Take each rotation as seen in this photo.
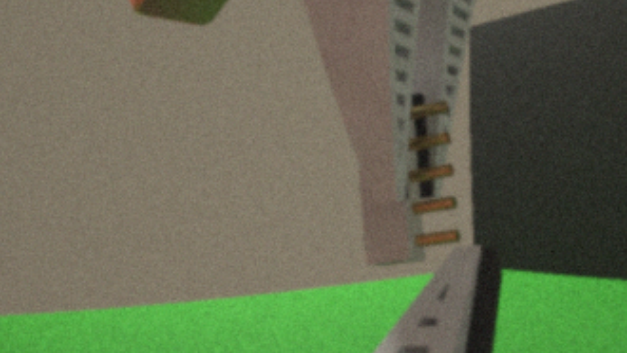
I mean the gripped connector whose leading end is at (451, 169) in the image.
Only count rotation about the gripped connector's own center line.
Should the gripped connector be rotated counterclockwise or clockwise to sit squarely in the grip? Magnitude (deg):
Counterclockwise, 10°

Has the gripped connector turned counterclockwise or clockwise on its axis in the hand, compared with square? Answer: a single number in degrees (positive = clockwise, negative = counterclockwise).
+10
